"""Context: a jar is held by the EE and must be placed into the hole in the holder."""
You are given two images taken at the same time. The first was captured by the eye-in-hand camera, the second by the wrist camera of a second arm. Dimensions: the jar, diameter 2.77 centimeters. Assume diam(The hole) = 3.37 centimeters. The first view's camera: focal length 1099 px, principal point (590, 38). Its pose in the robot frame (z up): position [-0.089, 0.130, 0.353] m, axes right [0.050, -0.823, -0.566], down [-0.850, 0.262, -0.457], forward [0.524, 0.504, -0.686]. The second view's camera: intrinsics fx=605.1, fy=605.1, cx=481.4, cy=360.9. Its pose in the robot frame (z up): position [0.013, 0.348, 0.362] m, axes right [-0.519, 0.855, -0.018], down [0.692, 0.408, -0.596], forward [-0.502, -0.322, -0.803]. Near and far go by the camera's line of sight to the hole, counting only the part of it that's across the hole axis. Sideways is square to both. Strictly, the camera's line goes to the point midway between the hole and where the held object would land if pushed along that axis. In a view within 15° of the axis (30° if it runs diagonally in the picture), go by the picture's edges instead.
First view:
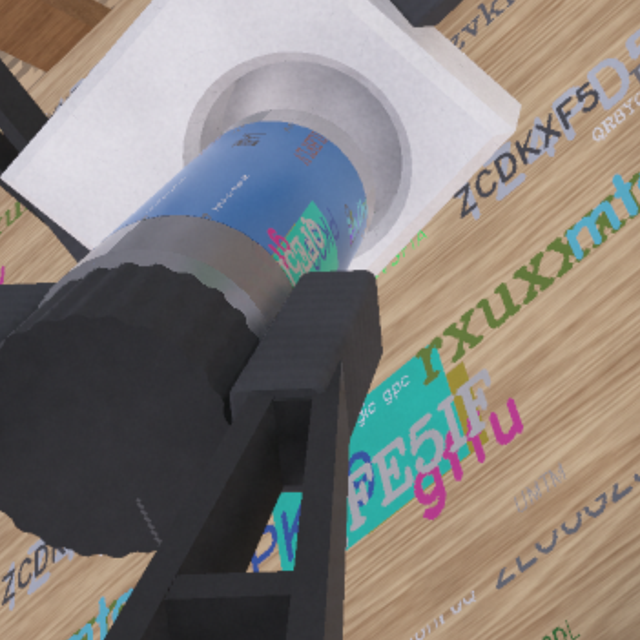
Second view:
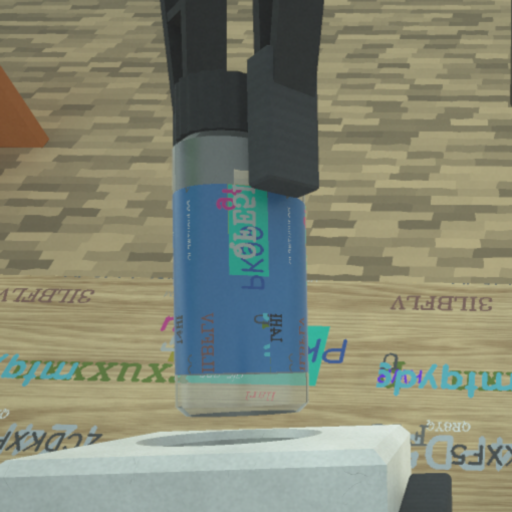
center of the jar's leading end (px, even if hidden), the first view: (291, 188)
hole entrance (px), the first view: (297, 163)
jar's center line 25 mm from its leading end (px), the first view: (243, 250)
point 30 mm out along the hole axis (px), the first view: (240, 233)
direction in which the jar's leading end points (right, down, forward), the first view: [0.00, -0.21, 0.98]
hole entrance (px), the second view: (234, 436)
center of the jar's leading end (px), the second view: (244, 413)
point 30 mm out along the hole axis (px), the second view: (232, 300)
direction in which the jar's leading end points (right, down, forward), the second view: [0.03, 1.00, -0.03]
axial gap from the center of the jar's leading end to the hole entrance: 4.9 mm
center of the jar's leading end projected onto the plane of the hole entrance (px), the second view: (245, 435)
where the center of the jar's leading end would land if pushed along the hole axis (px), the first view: (299, 178)
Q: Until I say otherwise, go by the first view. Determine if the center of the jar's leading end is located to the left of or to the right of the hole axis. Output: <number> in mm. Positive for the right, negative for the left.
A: 0.2
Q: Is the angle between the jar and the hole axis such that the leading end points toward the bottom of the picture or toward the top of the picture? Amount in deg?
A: 0°
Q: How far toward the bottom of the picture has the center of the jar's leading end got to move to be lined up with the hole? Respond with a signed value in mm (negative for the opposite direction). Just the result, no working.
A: -2.6
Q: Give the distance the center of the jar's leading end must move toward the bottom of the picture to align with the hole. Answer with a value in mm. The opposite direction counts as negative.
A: -2.6
